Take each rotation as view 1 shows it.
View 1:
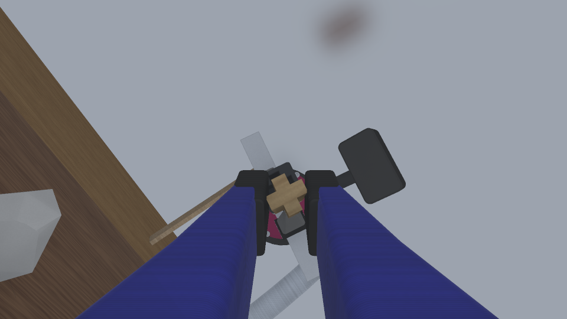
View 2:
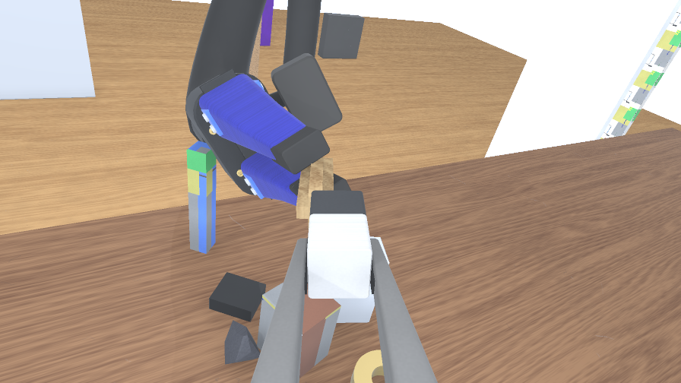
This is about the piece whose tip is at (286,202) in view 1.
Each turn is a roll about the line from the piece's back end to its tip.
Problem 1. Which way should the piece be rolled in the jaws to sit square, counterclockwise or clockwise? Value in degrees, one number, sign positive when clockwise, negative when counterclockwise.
27
